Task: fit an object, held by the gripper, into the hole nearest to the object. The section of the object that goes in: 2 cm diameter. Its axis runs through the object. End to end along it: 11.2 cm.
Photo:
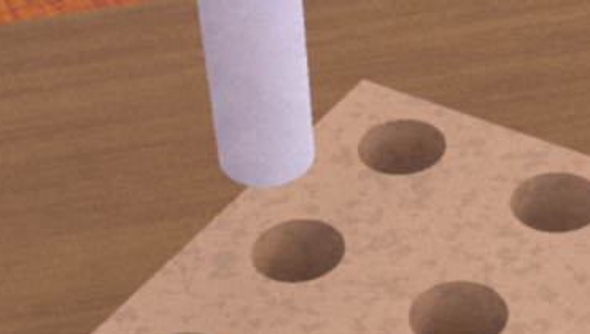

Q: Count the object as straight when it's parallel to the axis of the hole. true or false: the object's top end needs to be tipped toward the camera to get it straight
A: false
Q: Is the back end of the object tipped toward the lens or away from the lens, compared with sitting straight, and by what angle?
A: Toward the lens, 2°
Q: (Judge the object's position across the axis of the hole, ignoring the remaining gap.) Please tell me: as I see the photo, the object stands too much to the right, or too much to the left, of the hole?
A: Too much to the left
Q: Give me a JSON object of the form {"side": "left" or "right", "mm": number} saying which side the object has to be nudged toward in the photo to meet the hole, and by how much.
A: {"side": "right", "mm": 4}
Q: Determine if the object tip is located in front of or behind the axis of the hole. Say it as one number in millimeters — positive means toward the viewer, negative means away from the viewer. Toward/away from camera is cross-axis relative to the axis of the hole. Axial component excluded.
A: 3
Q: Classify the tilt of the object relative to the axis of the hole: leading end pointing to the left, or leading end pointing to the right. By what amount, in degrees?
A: Left, 2°
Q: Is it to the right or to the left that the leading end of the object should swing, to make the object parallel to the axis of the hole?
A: Right
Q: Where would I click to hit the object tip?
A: [267, 159]
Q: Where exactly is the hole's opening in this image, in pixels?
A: [298, 250]
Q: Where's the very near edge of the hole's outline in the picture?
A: [303, 282]
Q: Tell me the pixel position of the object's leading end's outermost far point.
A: [263, 133]
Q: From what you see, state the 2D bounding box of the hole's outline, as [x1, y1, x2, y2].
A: [250, 219, 345, 282]
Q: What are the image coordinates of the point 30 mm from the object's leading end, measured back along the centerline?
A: [254, 41]
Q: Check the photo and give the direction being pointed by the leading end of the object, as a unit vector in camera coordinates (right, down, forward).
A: [0.02, 0.67, 0.74]
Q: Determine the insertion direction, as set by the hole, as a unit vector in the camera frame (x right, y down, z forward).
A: [0.07, 0.69, 0.72]
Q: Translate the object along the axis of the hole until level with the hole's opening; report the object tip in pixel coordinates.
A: [283, 262]
